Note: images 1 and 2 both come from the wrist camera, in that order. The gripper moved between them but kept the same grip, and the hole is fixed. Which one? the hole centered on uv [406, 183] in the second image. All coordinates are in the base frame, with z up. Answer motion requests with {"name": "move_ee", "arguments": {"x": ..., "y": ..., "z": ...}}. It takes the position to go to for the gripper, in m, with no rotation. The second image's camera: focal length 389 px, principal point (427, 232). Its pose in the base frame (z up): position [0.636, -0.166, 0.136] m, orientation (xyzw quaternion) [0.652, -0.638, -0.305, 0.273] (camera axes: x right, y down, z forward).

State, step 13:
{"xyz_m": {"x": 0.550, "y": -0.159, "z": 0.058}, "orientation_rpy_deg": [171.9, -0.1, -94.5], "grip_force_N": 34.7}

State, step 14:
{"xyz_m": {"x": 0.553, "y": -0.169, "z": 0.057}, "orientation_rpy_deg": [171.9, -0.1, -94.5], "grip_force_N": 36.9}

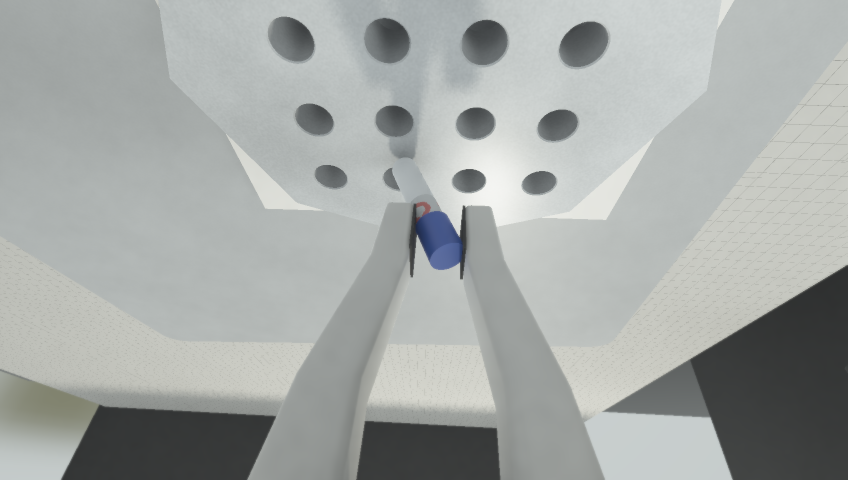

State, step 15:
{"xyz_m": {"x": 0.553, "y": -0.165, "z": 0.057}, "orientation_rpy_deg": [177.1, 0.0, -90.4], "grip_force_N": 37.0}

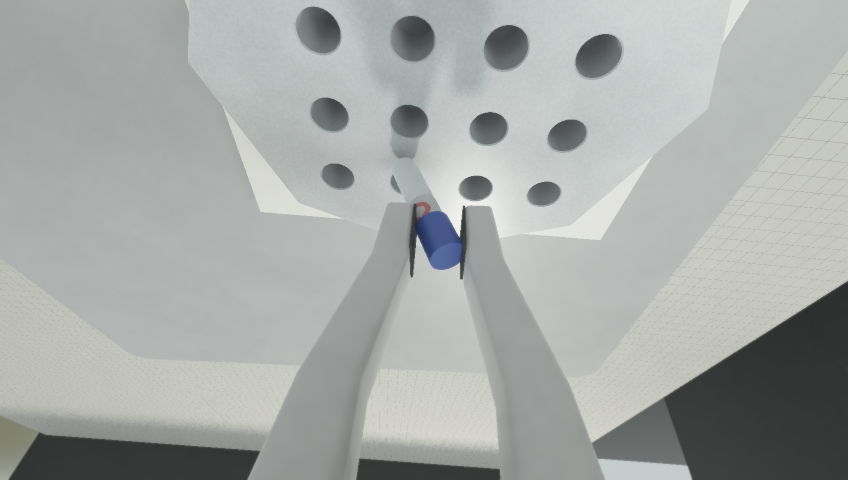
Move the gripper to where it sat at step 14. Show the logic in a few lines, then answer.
Now at {"x": 0.553, "y": -0.165, "z": 0.057}
Move by {"x": 0.000, "y": -0.004, "z": 0.000}
x: 0.553 + 0.000 = 0.553
y: -0.165 - 0.004 = -0.169
z: 0.057 + 0.000 = 0.057
Final answer: {"name": "move_ee", "arguments": {"x": 0.553, "y": -0.169, "z": 0.057}}
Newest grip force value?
37.0 N
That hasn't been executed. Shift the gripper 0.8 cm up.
{"name": "move_ee", "arguments": {"x": 0.553, "y": -0.165, "z": 0.065}}
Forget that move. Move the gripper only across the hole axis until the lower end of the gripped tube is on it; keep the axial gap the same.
{"name": "move_ee", "arguments": {"x": 0.543, "y": -0.165, "z": 0.057}}
